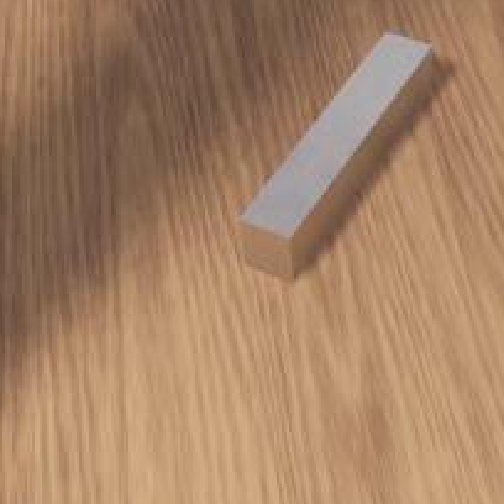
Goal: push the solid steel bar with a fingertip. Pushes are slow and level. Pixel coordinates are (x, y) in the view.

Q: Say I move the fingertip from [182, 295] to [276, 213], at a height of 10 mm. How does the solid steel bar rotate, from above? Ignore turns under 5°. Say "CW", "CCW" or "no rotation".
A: no rotation
